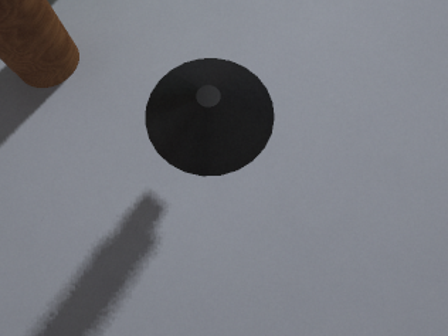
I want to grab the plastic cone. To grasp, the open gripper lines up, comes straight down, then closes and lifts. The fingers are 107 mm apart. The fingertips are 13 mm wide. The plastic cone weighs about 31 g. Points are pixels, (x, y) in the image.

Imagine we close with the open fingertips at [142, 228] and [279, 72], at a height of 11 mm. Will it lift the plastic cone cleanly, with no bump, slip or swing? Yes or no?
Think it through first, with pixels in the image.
Way in: clear.
The fingers overlap it by 6 mm from their tips.
They meet a corner or a slope.
That's too steep for friction to hold.
Answer: No
